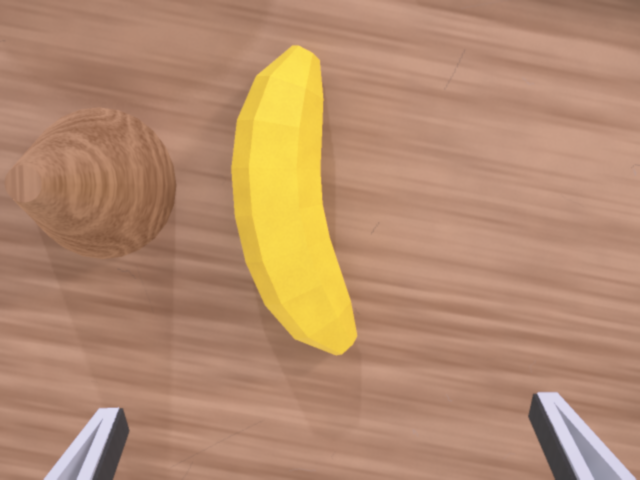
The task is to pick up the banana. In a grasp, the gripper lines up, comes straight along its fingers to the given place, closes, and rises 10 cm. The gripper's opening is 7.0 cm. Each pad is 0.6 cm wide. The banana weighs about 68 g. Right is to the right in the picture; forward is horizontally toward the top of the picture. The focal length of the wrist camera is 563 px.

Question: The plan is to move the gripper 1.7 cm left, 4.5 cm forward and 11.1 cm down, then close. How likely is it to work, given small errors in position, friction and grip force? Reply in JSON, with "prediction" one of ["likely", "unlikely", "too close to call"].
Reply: {"prediction": "too close to call"}
